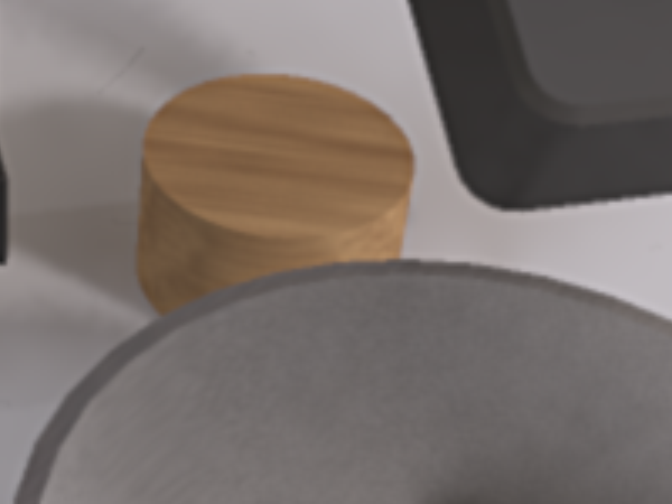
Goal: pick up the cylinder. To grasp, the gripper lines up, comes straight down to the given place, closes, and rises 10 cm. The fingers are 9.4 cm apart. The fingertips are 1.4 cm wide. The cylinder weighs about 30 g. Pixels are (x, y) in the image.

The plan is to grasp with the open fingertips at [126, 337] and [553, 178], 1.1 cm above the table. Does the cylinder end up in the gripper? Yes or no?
Yes
